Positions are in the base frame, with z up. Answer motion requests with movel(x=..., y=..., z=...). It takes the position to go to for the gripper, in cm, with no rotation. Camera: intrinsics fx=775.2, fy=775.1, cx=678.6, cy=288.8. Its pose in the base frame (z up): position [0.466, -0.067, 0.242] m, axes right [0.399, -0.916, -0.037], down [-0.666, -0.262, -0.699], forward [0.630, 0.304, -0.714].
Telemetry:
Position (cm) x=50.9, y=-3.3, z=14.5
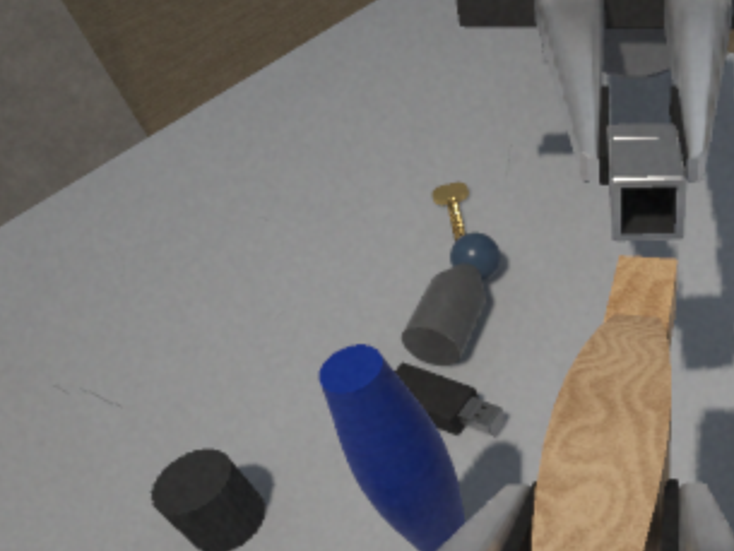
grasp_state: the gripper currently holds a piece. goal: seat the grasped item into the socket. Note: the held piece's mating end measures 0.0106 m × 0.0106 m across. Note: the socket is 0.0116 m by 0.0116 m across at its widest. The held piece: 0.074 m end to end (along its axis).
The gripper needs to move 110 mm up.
movel(x=50.9, y=-3.3, z=25.5)

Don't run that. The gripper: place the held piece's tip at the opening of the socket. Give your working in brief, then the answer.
Now at x=50.9, y=-3.3, z=14.5
Move by x=2.0, y=1.0, z=-0.2
x: 50.9 + 2.0 = 52.9
y: -3.3 + 1.0 = -2.3
z: 14.5 - 0.2 = 14.3
Answer: movel(x=52.9, y=-2.3, z=14.3)
